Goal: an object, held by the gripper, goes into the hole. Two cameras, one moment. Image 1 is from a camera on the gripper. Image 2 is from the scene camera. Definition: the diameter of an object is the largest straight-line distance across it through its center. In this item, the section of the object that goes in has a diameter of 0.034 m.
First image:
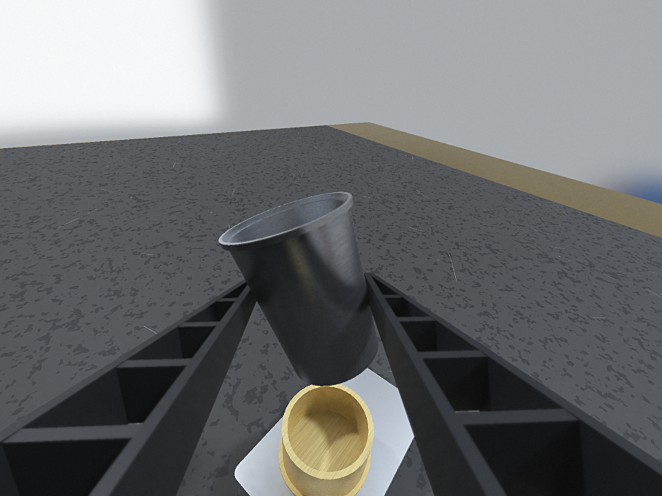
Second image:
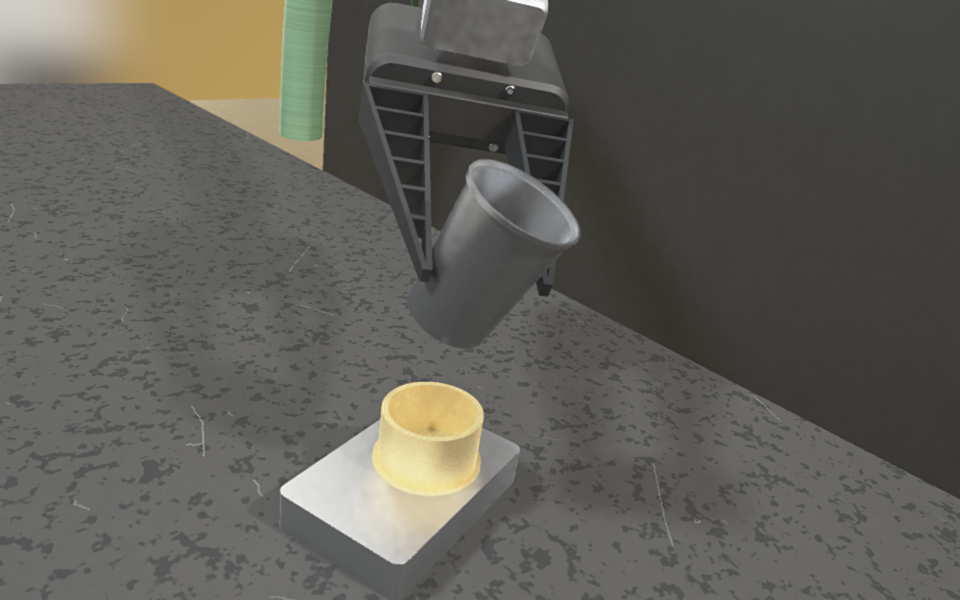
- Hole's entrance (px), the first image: [328, 424]
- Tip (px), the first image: [335, 350]
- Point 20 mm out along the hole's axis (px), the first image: [331, 400]
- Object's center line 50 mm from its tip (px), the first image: [292, 233]
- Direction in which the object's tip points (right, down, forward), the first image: [0.29, 0.90, 0.33]
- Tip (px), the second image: [447, 315]
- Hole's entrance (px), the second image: [433, 409]
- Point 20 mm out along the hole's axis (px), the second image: [438, 368]
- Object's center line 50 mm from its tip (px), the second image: [515, 215]
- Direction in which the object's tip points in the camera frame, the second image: [-0.50, 0.70, 0.52]
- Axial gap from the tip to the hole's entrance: 46.6 mm
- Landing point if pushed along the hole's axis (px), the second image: [434, 416]
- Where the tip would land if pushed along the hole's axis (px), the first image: [327, 414]
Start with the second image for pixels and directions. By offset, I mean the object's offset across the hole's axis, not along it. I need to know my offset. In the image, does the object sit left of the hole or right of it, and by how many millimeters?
Right of it, 0.8 mm
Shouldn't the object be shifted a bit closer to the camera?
No
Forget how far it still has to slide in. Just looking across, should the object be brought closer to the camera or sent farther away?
farther away
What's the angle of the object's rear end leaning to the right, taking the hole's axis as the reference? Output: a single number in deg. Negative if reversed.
22
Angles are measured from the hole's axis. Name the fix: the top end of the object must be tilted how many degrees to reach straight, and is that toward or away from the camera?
10 degrees away from the camera
